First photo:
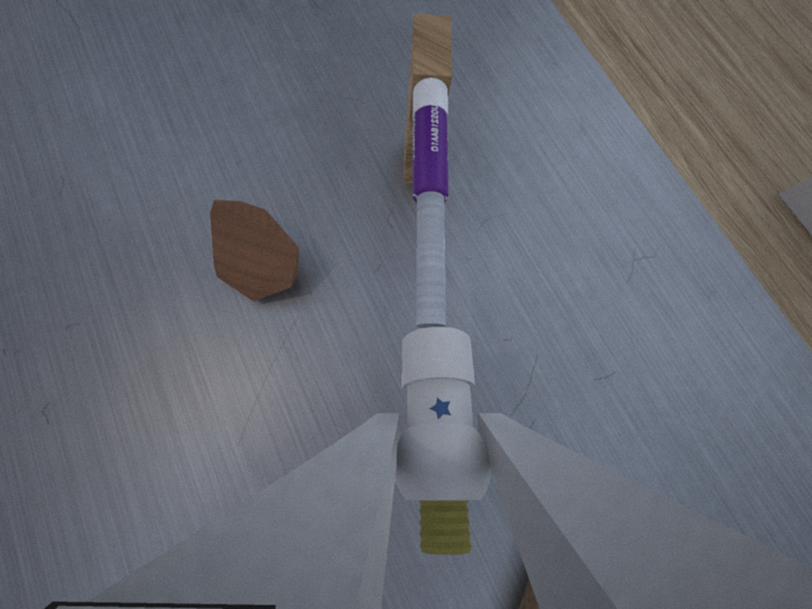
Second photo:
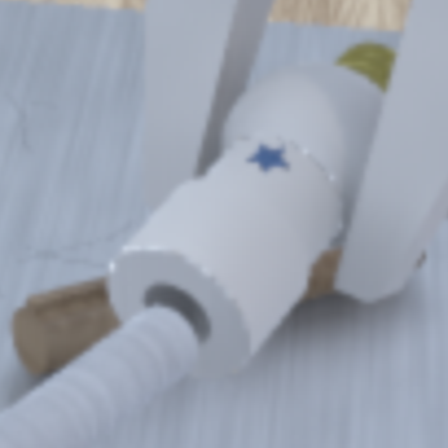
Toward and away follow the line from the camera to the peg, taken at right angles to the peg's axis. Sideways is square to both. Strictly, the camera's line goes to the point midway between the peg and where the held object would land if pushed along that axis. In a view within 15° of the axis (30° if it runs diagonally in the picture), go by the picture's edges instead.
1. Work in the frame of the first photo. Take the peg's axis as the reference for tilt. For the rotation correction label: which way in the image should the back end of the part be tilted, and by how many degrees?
Left, 2°

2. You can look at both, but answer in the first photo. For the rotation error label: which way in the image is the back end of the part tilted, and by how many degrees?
Right, 2°

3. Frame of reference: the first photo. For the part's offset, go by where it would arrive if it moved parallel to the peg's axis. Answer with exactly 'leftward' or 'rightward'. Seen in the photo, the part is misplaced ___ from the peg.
rightward

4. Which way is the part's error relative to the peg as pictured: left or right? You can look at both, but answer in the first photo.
Right

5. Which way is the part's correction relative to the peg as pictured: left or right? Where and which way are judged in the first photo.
Left

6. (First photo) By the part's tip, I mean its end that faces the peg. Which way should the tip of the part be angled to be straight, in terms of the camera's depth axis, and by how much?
Toward the camera, 15°

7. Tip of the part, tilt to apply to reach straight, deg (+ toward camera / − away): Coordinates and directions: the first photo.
15°

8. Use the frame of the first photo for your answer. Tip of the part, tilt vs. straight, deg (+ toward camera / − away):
-15°
